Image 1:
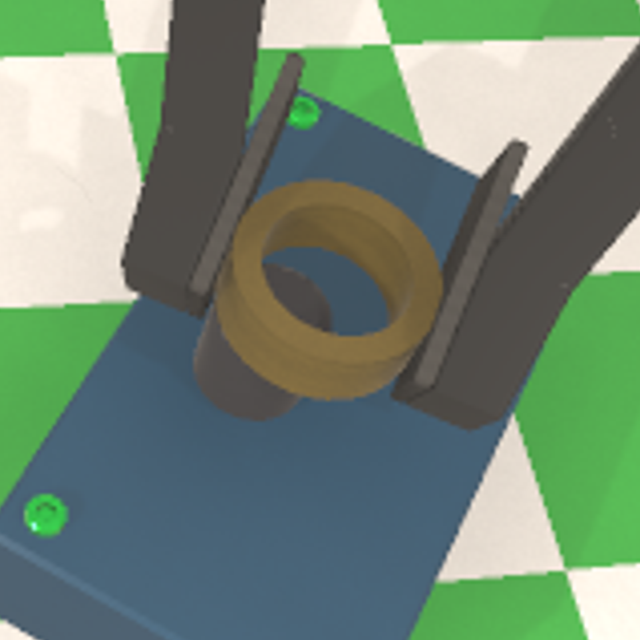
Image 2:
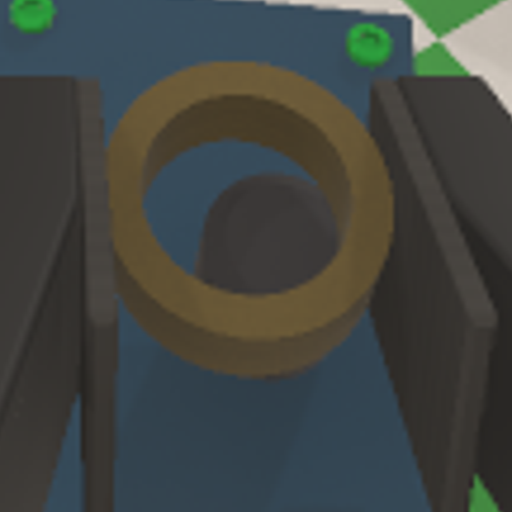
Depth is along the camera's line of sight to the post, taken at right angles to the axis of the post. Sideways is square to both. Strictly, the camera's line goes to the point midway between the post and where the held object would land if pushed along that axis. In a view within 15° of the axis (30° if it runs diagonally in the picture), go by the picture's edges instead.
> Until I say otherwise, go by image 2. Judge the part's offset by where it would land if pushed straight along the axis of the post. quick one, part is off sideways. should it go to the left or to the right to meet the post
to the right

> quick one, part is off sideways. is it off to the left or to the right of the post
to the left

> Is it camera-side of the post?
Yes.

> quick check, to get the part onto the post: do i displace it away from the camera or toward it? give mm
away from the camera, 1.8 mm

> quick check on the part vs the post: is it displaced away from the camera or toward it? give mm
toward the camera, 1.8 mm
